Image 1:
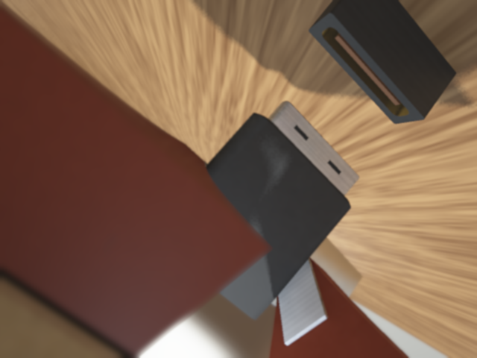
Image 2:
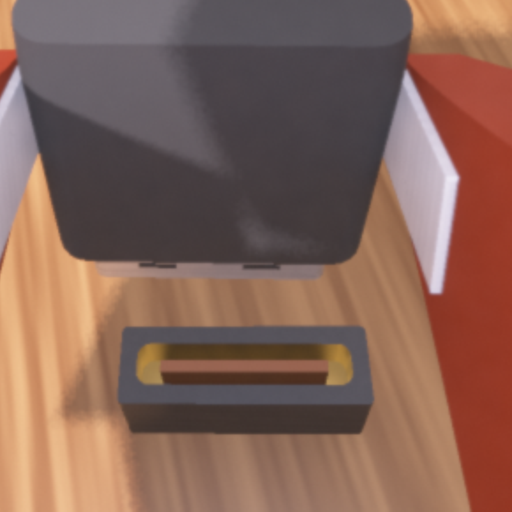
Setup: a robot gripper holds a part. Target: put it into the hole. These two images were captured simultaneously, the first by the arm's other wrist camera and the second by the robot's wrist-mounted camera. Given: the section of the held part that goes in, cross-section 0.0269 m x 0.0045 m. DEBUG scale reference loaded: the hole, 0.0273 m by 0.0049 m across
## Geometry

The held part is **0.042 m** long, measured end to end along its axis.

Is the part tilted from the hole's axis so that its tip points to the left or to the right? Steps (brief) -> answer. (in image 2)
Tip at (209, 261)
30 mm back along its center line: (210, 103)
If it were straight, that would be at (196, 121)
The difference has a component of 14.8 px to the right
At about 10.85 px/mm, that's 14.8 / 10.85 = 1.4 mm
Its tail end leans asin(1.4 / 30) = 3° that way, so its tip points to the left
=> left
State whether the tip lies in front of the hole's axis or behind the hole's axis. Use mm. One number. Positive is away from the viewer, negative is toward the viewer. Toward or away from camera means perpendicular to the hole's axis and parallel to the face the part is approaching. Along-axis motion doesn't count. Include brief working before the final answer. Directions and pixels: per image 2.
Image 2: tip at (209, 261), hole at (243, 363)
Image 1: tip at (322, 140), hole at (366, 74)
Let g be the gap along the axis, d the offset away from image 2's camera, and s the offset to the right in image 2
s ≈ -3.5 mm
In image 2 it looks 11.0 mm out along the axis: 0.3 g + 0.95 d + 0.05 s = 11.0
In image 1 it looks 17.1 mm out along the axis: 0.83 g + 0.53 d - 0.18 s = 17.1
Solving: g = 15.4 mm, d = 6.9 mm
=> 6.9
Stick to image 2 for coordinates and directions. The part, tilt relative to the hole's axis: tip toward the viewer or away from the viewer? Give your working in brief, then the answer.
Tip at (209, 261)
30 mm back along its center line: (210, 103)
If it were straight, that would be at (196, 121)
The difference has a component of 17.7 px away from the viewer
At about 9.12 px/mm, that's 17.7 / 9.12 = 1.9 mm
Its tail end leans asin(1.9 / 30) = 4° that way, so its tip points toward the viewer
=> toward
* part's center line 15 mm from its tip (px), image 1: (281, 187)
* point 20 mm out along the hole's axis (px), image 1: (314, 142)
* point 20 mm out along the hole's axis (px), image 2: (242, 302)
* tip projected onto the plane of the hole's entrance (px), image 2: (213, 311)
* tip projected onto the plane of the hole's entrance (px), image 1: (358, 92)
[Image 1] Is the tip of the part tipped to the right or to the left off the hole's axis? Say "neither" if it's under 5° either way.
neither
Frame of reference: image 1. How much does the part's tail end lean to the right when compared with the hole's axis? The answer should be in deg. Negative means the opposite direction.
-4
